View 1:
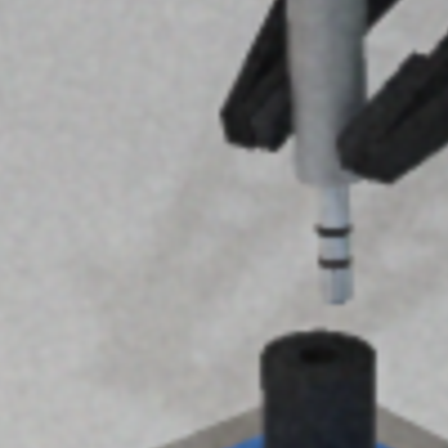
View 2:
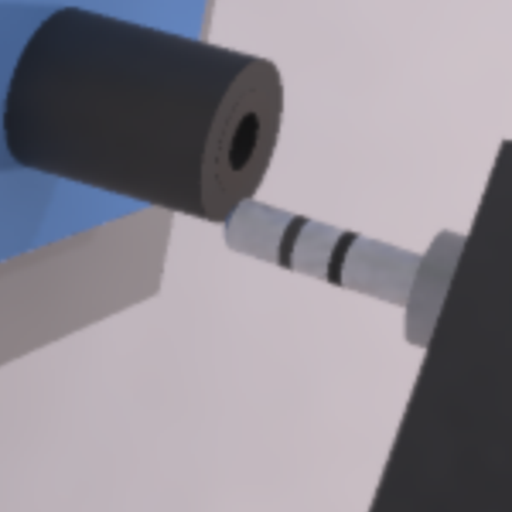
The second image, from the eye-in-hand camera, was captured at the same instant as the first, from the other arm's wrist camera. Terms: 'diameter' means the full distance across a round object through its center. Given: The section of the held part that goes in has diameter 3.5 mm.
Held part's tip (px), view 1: [336, 300]
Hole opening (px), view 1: [318, 355]
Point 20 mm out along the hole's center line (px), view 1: [318, 172]
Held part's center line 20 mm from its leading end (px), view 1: [329, 117]
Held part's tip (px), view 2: [232, 221]
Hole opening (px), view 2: [243, 141]
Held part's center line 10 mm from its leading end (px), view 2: [371, 267]
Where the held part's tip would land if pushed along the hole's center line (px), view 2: [192, 209]
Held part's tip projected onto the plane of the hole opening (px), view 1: [336, 326]
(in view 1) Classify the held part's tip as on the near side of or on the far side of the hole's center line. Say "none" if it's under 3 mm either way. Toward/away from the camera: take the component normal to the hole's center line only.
Far side
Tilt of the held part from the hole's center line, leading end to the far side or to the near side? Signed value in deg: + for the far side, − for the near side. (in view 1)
-1
